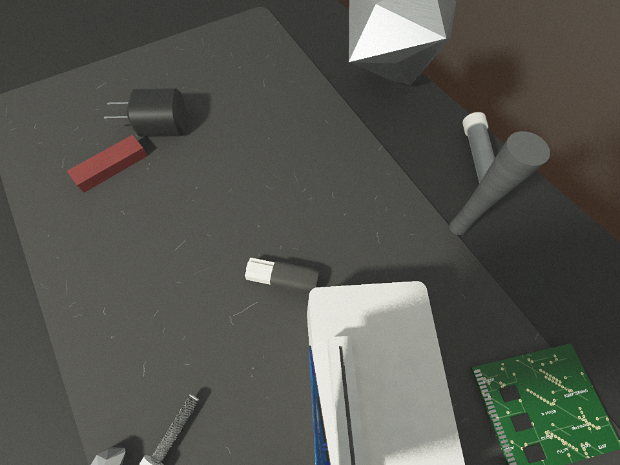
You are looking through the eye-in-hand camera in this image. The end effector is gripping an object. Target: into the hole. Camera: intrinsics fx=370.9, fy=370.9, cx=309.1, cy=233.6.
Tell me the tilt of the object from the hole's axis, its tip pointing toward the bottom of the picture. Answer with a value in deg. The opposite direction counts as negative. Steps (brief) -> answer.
Tip at (314, 419)
20 mm back along its center line: (316, 446)
If it were straight, that would be at (316, 421)
The difference has a component of 25.1 px toward the bottom of the picture
At about 3.55 px/mm, that's 25.1 / 3.55 = 7.1 mm
Its rear end leans asin(7.1 / 20) = 21° that way, so its tip points toward the top of the picture
Answer: -21
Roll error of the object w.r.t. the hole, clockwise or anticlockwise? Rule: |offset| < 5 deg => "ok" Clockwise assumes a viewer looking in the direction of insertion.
ok
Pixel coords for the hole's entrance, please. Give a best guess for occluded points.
(348, 416)
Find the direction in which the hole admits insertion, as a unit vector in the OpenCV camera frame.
[-0.03, 0.43, 0.90]
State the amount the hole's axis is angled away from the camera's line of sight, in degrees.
7
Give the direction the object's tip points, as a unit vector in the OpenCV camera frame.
[-0.03, 0.08, 1.00]
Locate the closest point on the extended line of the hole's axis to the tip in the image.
(352, 416)
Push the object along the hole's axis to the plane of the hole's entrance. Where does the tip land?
(312, 419)
